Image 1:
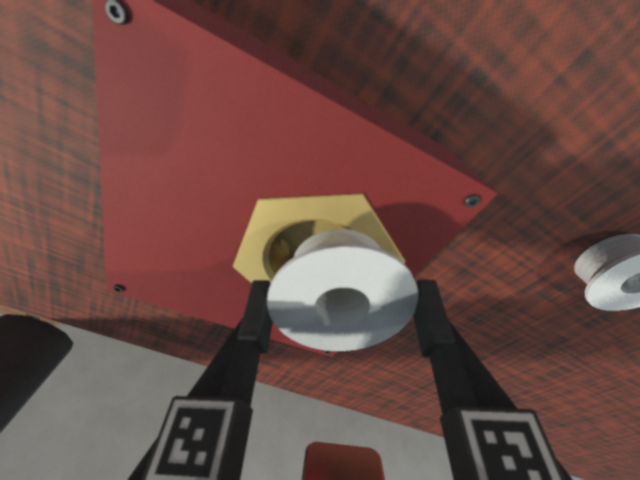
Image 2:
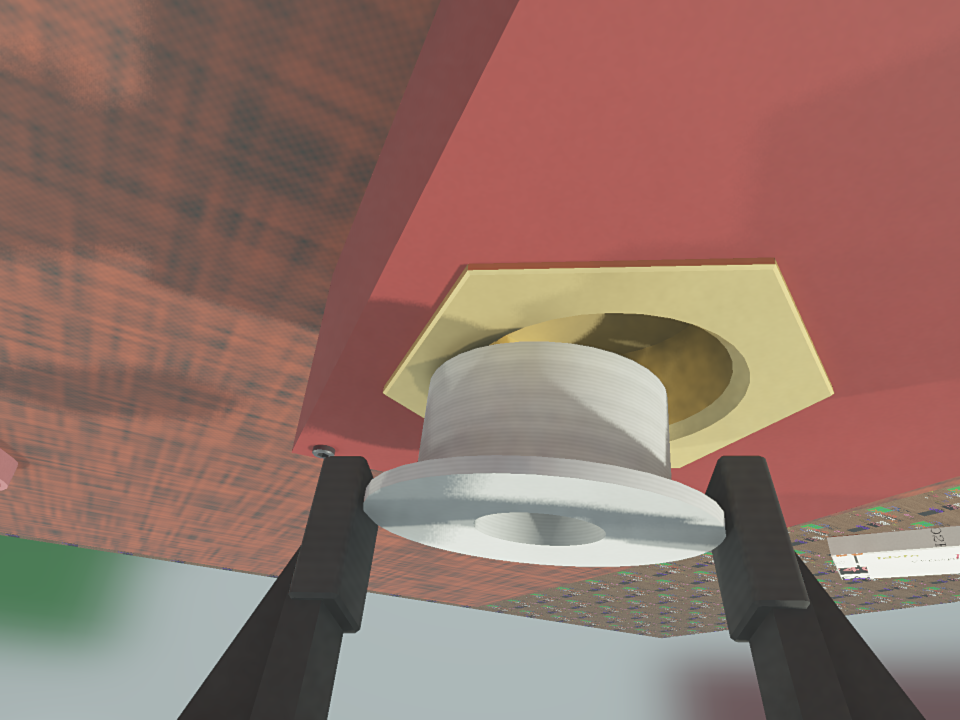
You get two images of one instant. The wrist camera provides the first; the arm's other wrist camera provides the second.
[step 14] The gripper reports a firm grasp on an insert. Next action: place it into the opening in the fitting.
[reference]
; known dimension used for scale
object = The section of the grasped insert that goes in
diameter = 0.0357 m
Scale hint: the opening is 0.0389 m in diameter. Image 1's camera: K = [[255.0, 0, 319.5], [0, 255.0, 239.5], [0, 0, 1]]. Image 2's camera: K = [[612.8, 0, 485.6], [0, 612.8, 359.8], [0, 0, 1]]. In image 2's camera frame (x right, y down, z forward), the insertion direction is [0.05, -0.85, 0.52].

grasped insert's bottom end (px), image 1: [338, 268]
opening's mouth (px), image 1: [316, 264]
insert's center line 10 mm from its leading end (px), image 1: [340, 286]
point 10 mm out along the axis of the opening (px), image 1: [315, 283]
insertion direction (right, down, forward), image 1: [0.04, -0.60, 0.80]
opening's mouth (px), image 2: [600, 395]
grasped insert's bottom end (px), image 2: [545, 400]
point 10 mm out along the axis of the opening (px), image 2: [603, 455]
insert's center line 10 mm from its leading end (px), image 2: [542, 463]
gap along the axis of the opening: 1.4 mm
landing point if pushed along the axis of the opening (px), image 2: [545, 393]
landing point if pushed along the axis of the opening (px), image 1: [338, 265]
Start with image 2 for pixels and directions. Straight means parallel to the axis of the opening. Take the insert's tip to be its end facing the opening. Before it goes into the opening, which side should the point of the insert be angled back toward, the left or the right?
It should be angled back toward the left.
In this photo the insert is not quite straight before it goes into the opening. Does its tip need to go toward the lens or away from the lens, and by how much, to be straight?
Away from the lens, 3°
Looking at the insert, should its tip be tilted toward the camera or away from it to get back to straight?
away
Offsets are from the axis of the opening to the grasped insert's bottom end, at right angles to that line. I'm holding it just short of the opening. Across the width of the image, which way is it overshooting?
To the left.
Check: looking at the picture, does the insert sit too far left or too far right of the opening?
Too far left
